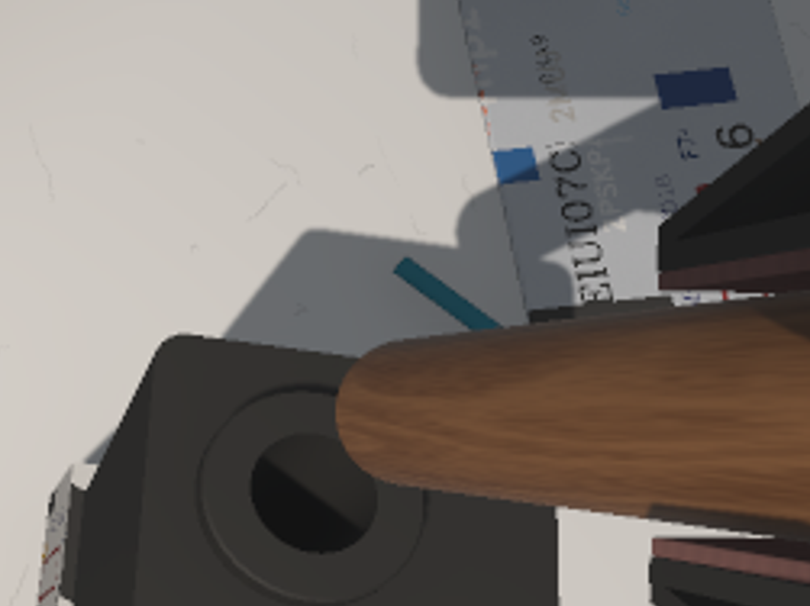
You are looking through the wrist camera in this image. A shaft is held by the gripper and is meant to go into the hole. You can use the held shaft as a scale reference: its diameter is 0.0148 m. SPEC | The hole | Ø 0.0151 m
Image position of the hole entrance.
(313, 492)

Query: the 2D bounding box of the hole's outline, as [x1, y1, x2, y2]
[250, 433, 377, 553]

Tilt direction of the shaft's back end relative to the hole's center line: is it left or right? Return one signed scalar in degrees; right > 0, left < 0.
0

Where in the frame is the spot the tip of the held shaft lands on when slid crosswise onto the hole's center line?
(395, 411)

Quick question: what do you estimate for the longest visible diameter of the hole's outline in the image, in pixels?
131

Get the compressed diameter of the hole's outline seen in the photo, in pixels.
115

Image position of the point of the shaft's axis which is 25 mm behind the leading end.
(529, 413)

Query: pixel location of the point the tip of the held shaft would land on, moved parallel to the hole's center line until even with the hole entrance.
(325, 493)

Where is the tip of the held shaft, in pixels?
(408, 412)

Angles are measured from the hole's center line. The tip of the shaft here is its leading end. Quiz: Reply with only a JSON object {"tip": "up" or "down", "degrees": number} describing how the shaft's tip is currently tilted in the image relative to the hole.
{"tip": "up", "degrees": 22}

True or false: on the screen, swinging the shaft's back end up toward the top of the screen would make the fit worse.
False
